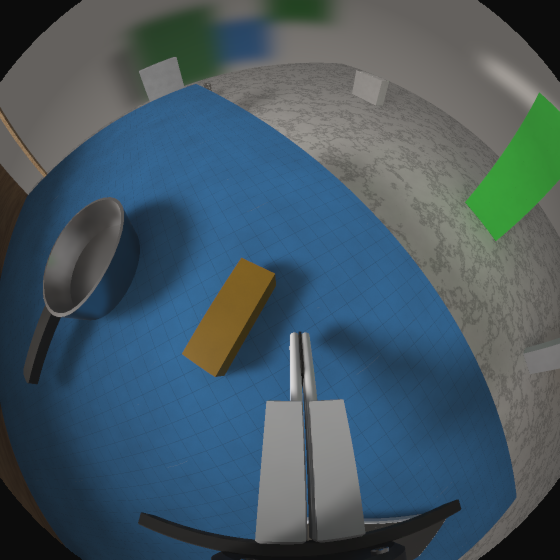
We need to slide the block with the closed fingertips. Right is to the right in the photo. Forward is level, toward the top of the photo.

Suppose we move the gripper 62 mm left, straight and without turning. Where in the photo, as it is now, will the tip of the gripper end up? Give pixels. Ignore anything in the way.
(208, 338)

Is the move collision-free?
No
